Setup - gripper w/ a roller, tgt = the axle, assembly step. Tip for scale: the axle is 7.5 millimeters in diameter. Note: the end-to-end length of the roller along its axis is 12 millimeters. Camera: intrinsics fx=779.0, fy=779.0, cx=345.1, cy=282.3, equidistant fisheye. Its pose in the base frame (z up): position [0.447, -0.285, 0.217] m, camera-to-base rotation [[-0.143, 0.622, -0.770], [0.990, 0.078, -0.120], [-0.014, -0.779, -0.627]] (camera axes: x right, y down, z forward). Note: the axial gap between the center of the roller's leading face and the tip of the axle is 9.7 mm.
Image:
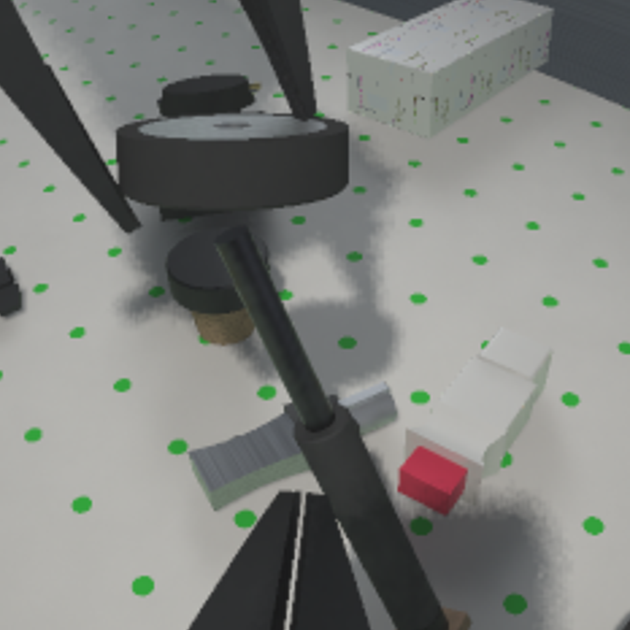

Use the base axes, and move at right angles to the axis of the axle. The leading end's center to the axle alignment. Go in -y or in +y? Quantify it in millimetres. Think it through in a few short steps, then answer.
Move right ≈ -4.4 mm, along [-0.46, 0.85, 0.26]
Move away from the camera ≈ 1.9 mm, along [-0.87, -0.39, -0.29]
y: -4.4 × 0.85 + 1.9 × -0.39 = -4.5 mm
Answer: 4.5 mm -y
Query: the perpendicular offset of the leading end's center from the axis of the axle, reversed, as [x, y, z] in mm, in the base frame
[0.4, -4.5, -1.7]
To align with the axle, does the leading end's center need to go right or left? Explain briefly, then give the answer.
Leading end at (233, 185), axle at (231, 234)
Gap along the axis ≈ 9.7 mm
Pushed straight on, it lands at (252, 227)
Its miss has a component of 22.2 px right
Scale that way ≈ 4.98 px/mm
Offset = 22.2 / 4.98 = 4.5 mm
Answer: left
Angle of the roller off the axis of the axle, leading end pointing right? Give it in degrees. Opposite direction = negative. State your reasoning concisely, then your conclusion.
Leading end at (233, 185)
10 mm back along its center line: (232, 134)
If it were straight, that would be at (212, 139)
The difference has a component of 20.1 px right
At about 5.21 px/mm, that's 20.1 / 5.21 = 3.9 mm
Its tail end leans asin(3.9 / 10) = 23° that way, so its leading end points left
Answer: -23
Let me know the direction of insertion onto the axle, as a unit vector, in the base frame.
[0.14, 0.36, -0.92]
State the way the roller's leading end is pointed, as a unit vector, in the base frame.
[0.34, 0.02, -0.94]
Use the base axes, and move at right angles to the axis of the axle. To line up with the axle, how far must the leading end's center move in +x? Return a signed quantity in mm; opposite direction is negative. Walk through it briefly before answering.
Move right ≈ -4.4 mm, along [-0.46, 0.85, 0.26]
Move away from the camera ≈ 1.9 mm, along [-0.87, -0.39, -0.29]
x: -4.4 × -0.46 + 1.9 × -0.87 = 0.4 mm
Answer: 0.4
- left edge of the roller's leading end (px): (118, 190)
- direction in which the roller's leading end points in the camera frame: [-0.02, 0.95, 0.32]
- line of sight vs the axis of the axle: 72°
